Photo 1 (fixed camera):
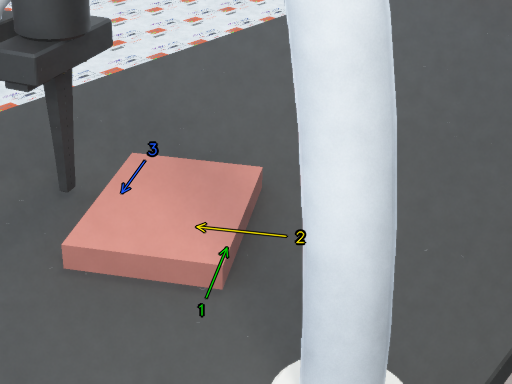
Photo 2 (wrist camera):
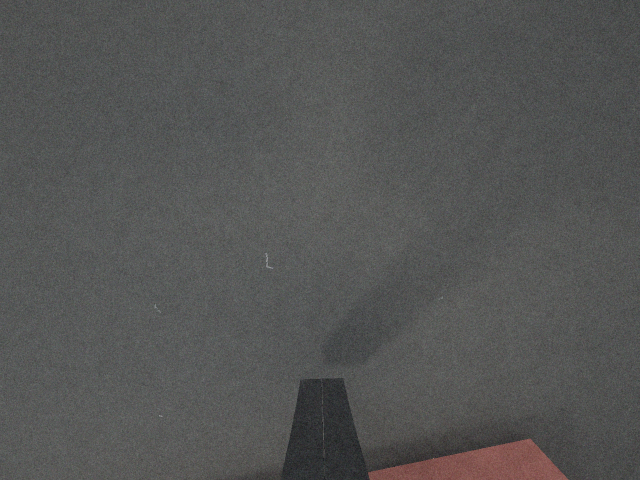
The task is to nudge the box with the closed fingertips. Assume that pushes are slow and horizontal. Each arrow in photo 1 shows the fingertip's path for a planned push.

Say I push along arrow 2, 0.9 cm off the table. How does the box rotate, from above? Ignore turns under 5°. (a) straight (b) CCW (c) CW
c
